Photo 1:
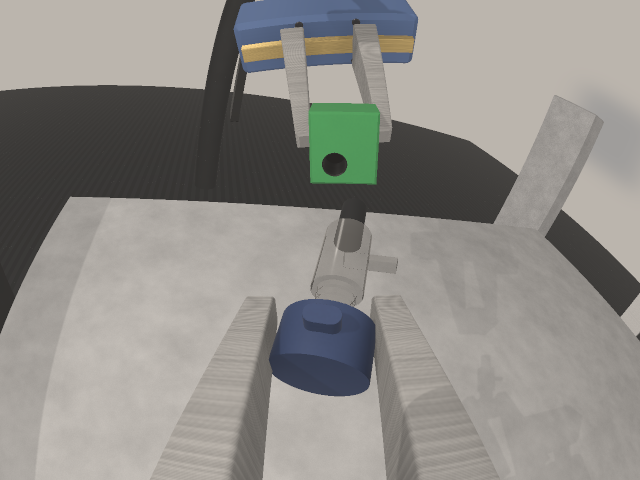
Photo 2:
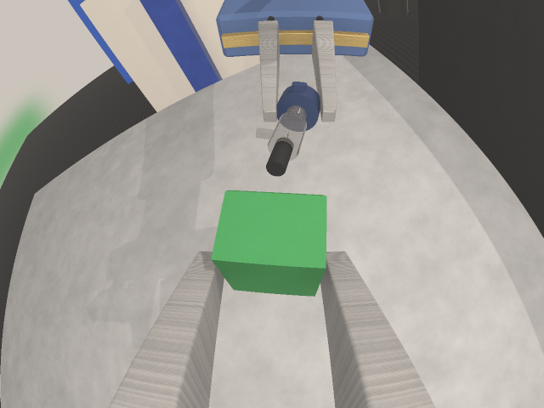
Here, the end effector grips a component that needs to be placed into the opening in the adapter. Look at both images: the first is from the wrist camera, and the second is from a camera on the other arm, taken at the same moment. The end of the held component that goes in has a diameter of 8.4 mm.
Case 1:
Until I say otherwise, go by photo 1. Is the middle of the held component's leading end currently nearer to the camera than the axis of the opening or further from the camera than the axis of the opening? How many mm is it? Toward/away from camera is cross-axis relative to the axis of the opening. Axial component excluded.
5.0 mm further
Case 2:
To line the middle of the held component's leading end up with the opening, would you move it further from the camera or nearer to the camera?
Nearer
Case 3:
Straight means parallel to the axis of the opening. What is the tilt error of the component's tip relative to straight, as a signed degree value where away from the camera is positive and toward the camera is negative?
-11°
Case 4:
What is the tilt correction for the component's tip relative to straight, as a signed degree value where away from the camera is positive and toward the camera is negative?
+11°
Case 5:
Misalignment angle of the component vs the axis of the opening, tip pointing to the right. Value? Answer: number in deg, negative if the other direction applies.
9
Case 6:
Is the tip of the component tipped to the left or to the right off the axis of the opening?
Right
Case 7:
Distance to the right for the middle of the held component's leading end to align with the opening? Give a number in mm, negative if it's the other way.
-7.4
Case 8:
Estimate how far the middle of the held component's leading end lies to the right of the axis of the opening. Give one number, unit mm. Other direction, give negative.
7.4
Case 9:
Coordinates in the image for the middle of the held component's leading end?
(354, 207)
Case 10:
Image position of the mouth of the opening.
(334, 164)
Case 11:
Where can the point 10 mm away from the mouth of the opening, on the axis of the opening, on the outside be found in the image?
(334, 173)
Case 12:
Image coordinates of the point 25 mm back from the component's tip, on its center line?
(343, 261)
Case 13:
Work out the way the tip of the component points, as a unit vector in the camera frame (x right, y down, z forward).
[0.20, -0.69, 0.70]
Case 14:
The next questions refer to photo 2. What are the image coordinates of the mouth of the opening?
(289, 227)
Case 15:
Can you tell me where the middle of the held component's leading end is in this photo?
(275, 169)
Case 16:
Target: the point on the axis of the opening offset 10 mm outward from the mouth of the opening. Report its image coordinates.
(291, 202)
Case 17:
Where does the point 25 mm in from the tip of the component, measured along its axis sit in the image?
(288, 135)
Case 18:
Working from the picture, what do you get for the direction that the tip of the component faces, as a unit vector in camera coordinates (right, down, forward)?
[-0.25, 0.72, -0.64]
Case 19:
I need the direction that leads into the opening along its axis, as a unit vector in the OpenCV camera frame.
[-0.10, 0.85, -0.51]
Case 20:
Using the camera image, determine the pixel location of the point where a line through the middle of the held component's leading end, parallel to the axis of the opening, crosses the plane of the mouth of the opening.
(268, 232)
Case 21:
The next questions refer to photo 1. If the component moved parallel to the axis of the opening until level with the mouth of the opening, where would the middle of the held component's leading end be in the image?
(352, 175)
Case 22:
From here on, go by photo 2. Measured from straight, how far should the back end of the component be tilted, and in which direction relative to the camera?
10°, toward the camera
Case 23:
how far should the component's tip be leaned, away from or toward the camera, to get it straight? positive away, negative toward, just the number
+10°
